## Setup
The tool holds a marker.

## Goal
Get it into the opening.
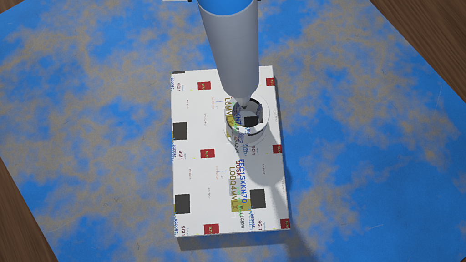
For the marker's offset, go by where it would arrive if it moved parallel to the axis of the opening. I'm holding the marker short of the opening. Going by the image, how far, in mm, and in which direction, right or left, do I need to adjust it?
2 mm, right
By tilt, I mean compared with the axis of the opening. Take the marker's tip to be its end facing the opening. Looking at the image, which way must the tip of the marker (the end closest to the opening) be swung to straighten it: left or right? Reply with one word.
left
